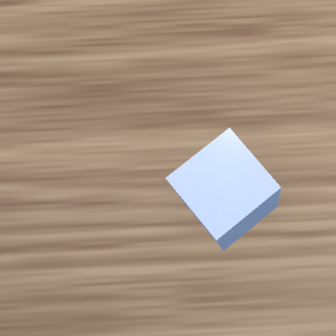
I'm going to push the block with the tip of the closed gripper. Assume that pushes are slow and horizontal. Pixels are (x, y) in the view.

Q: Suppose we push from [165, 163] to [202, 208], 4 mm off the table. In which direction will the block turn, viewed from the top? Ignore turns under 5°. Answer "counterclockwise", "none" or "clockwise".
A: counterclockwise

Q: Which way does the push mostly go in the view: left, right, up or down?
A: down
